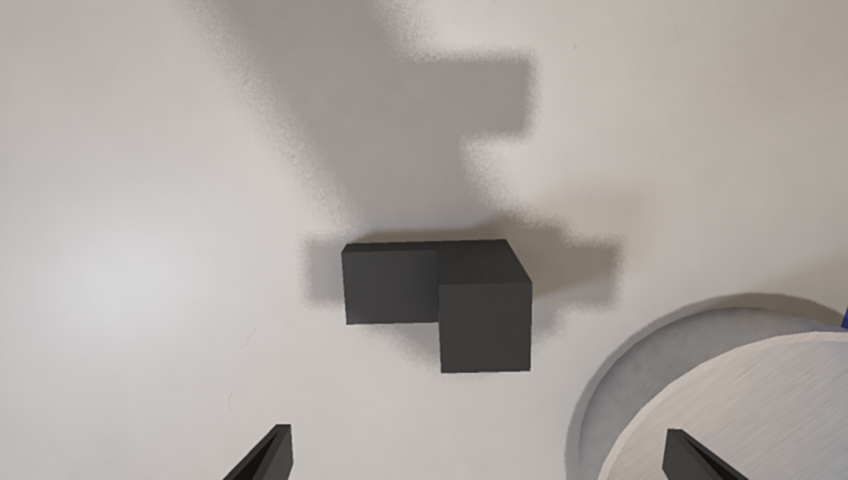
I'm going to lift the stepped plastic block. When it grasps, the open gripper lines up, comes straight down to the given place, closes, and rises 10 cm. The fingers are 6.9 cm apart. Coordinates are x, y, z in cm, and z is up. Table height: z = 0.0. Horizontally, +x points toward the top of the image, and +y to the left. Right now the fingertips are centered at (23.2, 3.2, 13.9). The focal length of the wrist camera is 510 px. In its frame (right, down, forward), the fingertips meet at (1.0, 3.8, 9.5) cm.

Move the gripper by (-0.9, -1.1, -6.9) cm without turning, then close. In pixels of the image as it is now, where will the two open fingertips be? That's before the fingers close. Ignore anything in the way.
(384, 330) and (599, 333)

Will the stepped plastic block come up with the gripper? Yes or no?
No
